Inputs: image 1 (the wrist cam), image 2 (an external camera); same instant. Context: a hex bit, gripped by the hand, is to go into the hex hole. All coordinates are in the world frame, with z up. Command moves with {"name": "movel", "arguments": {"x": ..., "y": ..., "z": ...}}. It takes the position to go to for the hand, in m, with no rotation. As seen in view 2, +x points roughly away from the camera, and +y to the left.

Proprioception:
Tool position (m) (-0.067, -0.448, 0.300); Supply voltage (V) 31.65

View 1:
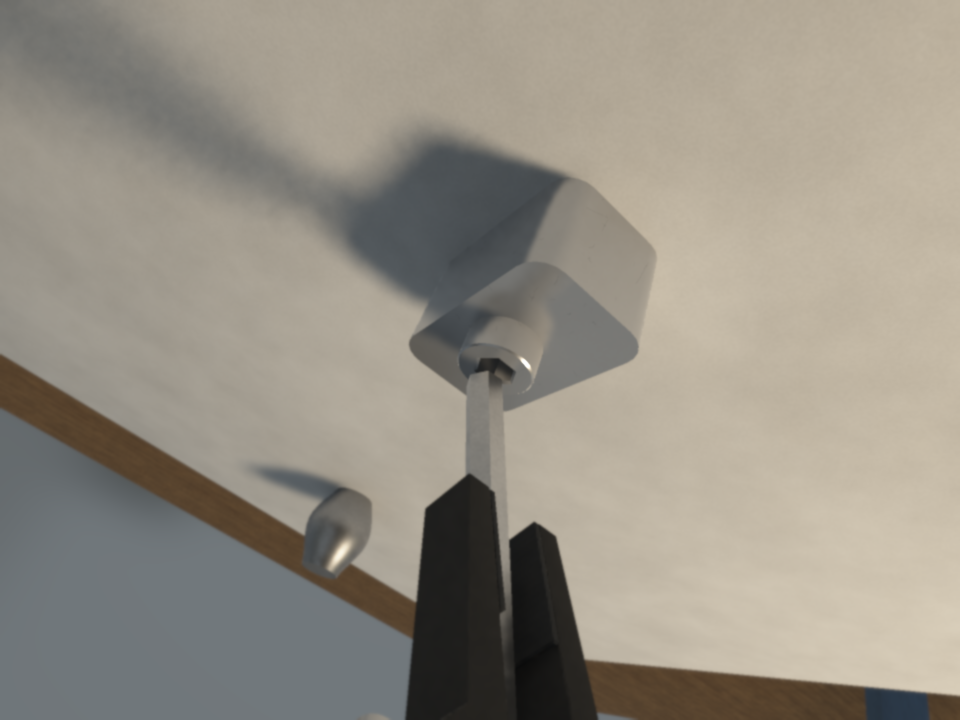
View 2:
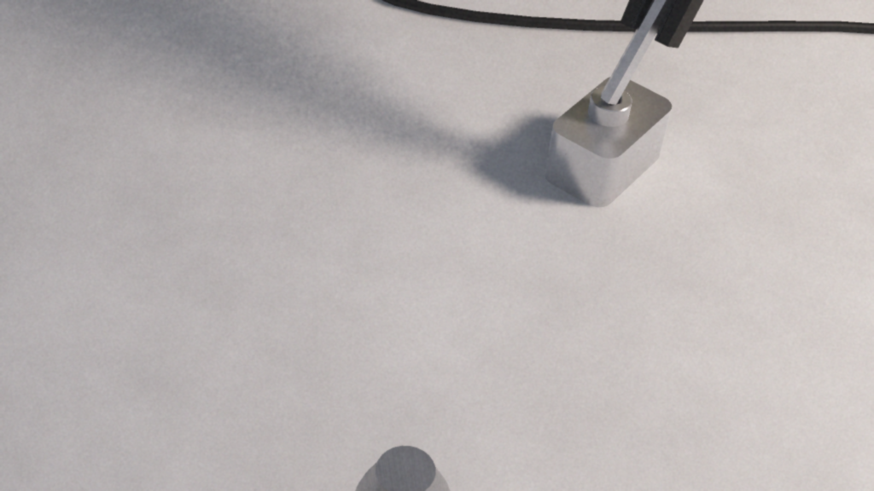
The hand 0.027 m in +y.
{"name": "movel", "arguments": {"x": -0.067, "y": -0.421, "z": 0.300}}
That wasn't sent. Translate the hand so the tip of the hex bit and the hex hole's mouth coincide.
{"name": "movel", "arguments": {"x": -0.064, "y": -0.450, "z": 0.299}}
